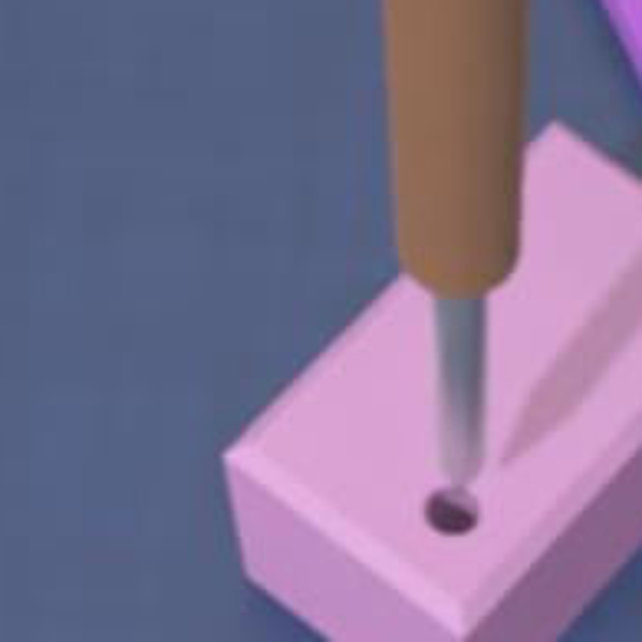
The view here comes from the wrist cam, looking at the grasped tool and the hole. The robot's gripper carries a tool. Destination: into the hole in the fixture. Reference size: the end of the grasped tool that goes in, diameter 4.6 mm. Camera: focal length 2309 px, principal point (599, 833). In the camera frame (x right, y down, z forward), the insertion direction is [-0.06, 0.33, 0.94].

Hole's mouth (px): (453, 508)
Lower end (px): (461, 491)
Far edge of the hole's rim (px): (453, 483)
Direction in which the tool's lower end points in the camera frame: [-0.05, 0.31, 0.95]
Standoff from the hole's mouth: 5.2 mm
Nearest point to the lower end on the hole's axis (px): (453, 482)
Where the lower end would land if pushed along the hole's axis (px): (461, 517)
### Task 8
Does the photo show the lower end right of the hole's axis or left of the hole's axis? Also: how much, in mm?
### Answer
0.7 mm right
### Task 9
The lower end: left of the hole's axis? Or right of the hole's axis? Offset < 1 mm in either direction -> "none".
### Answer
none
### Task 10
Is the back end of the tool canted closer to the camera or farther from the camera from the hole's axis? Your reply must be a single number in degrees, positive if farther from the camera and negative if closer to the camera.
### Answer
-1
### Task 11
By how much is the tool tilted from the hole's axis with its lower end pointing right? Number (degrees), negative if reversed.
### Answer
0
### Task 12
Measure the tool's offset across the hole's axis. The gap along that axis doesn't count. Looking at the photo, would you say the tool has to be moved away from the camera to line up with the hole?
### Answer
Yes
